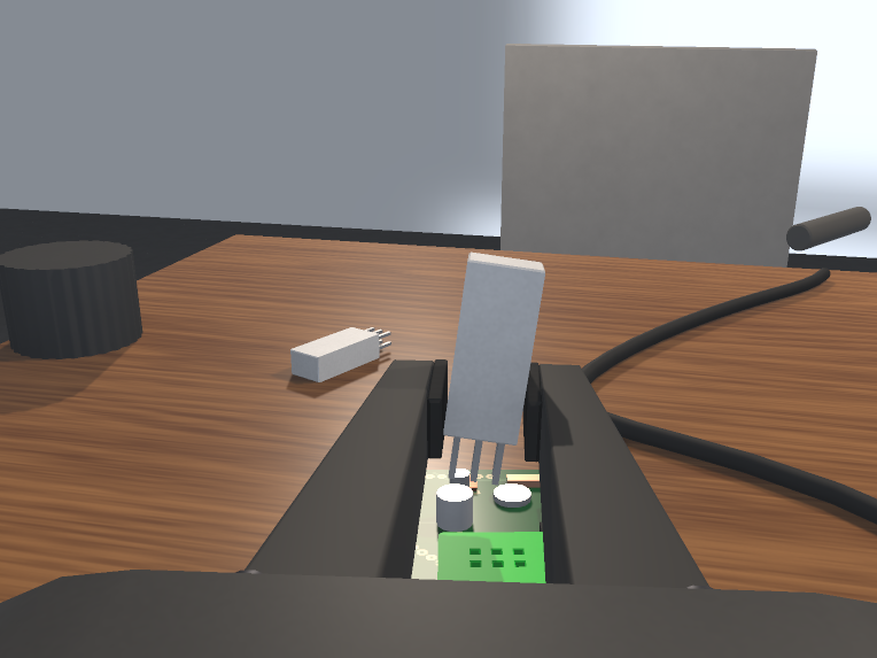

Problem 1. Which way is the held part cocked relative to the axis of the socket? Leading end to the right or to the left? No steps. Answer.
Left
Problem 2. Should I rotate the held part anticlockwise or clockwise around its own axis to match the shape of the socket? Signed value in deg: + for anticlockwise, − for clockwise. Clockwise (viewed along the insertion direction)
3
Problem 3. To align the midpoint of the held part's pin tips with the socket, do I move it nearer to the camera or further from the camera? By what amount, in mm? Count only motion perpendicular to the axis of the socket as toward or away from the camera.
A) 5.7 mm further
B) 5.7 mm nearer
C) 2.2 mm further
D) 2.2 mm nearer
B
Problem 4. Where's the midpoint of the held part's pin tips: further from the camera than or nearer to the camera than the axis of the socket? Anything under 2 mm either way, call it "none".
Further
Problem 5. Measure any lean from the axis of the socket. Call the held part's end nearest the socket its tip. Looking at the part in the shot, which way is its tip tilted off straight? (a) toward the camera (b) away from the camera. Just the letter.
a
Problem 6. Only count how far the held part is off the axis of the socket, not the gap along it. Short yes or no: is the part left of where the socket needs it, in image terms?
Yes
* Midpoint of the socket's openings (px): (497, 557)
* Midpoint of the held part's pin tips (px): (473, 476)
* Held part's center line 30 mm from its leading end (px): (501, 294)
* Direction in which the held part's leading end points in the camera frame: [-0.14, 0.95, 0.27]
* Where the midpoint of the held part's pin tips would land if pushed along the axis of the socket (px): (472, 537)
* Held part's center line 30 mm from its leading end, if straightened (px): (476, 296)
